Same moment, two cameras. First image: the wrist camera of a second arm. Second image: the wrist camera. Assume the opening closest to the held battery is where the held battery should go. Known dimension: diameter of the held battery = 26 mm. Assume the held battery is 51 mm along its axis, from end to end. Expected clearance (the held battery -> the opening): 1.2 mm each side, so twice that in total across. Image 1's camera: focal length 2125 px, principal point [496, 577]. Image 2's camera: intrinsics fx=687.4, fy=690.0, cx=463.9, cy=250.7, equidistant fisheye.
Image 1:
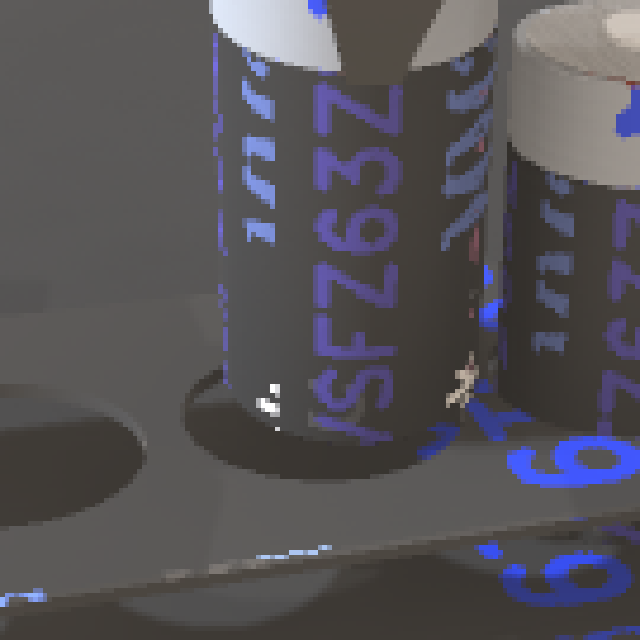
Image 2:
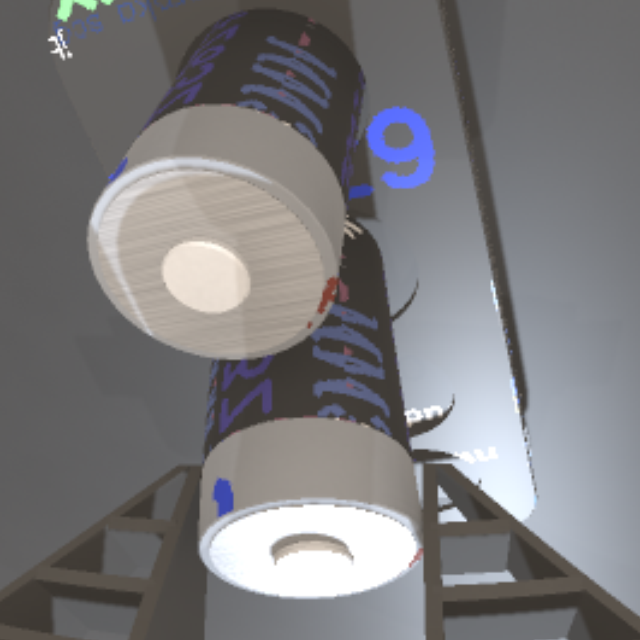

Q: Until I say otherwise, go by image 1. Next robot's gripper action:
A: Tilt the held battery's back end 7° to the far side, pivoting on its leading end. Shift the held battery 0.003 m left and 0.005 m to the near side. Then guide it straight in.
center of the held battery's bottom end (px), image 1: [351, 371]
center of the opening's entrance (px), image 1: [322, 410]
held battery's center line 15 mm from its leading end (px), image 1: [352, 244]
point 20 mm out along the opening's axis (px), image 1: [323, 226]
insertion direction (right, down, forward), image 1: [-0.04, 0.84, 0.54]
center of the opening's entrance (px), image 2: [333, 276]
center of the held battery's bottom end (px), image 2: [303, 269]
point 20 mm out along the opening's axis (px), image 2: [322, 367]
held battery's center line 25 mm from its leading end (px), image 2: [305, 389]
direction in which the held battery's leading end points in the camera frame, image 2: [-0.18, -0.62, 0.76]
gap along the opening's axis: 0.002 m
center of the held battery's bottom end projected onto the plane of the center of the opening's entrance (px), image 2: [304, 261]
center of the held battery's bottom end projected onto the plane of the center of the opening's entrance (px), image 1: [351, 389]
